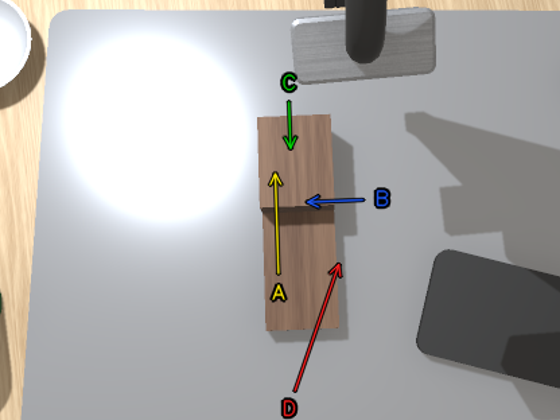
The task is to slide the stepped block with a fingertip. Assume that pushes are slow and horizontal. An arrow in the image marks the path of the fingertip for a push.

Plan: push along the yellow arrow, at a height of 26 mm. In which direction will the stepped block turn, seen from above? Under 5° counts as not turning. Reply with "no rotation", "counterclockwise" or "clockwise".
clockwise
